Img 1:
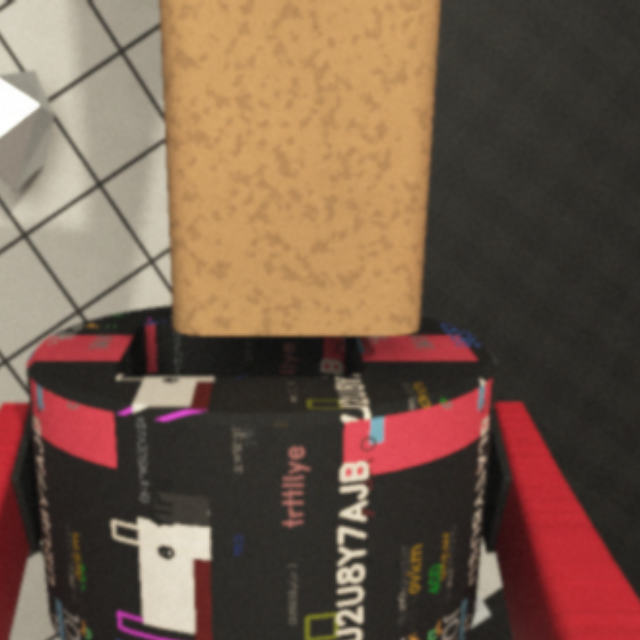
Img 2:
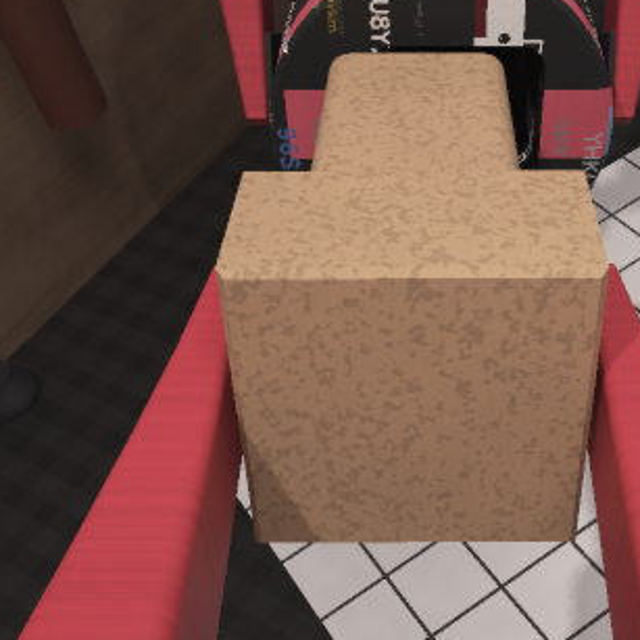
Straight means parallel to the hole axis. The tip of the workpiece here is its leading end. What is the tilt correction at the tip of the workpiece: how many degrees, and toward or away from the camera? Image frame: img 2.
3° toward the camera

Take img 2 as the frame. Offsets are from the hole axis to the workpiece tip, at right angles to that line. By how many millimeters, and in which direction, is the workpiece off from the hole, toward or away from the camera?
2 mm toward the camera

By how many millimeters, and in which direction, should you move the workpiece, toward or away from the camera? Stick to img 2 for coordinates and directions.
2 mm away from the camera

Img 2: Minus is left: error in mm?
-8 mm
